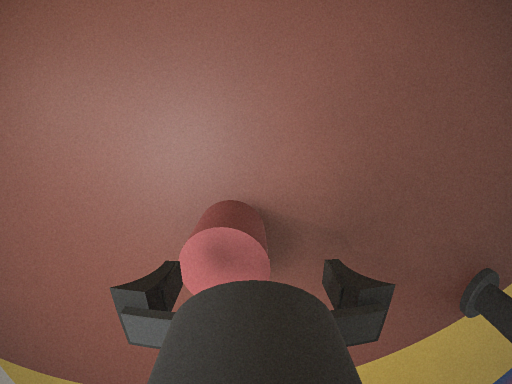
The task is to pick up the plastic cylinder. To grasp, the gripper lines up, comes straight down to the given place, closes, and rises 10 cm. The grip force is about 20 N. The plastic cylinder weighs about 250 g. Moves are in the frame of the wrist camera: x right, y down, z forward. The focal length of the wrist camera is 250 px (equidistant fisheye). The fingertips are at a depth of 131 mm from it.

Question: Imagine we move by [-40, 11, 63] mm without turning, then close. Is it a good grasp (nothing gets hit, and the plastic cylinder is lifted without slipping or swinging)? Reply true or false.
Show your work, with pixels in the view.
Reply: Open fingertips: [159, 258] and [253, 261]
Their height above the table: 56 mm
Way in: a finger hits the plastic cylinder at [254, 264].
Answer: false

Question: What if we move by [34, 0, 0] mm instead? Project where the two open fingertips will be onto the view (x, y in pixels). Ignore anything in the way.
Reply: [242, 275] and [377, 267]

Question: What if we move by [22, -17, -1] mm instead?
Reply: [218, 245] and [360, 240]

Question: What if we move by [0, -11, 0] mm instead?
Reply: [180, 254] and [324, 252]

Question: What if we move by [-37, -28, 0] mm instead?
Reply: [121, 221] and [257, 222]
